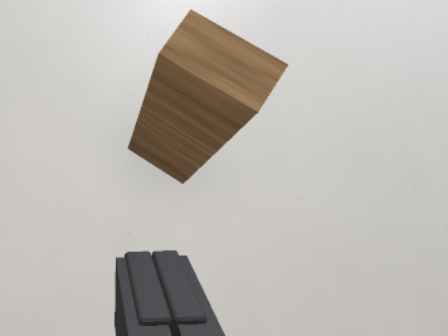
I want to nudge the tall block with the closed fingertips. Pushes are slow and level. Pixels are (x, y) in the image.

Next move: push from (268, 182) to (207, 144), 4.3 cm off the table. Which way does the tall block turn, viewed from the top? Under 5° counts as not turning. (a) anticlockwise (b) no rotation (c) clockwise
b
